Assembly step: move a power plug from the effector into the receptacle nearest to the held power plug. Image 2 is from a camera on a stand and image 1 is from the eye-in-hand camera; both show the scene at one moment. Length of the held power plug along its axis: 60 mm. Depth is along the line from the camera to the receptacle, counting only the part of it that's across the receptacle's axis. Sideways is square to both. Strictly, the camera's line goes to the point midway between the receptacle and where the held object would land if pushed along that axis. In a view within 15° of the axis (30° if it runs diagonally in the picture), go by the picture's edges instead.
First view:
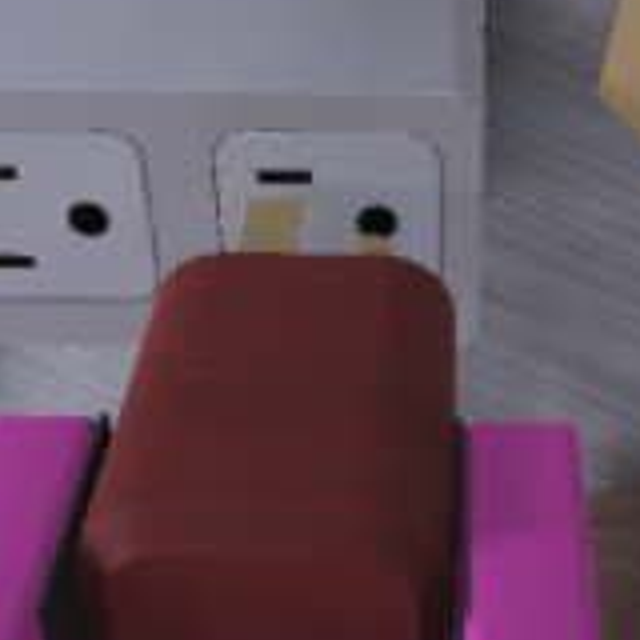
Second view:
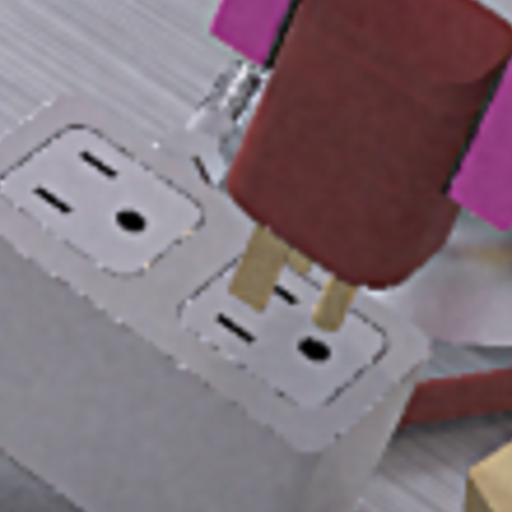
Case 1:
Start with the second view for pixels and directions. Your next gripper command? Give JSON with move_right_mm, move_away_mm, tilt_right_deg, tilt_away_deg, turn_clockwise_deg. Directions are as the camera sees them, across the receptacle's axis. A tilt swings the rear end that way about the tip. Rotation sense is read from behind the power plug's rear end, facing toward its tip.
{"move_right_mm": 0.2, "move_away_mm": 0.0, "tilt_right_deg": 0, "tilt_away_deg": 0, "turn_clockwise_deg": 0}
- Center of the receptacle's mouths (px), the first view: (329, 222)
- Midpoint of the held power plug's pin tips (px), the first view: (324, 248)
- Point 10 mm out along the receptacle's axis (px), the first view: (322, 268)
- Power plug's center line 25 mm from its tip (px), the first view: (304, 379)
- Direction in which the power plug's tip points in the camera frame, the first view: [0.01, -0.59, 0.81]
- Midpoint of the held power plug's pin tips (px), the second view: (294, 301)
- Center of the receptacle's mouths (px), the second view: (283, 328)
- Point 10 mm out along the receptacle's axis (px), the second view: (303, 283)
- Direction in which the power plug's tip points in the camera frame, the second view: [-0.21, 0.66, 0.72]
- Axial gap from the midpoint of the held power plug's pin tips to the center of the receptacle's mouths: 6 mm
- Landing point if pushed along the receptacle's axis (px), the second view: (282, 327)
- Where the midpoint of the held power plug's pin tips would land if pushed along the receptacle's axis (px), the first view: (328, 222)

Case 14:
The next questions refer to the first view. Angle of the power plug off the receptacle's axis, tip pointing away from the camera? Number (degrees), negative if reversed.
0.1
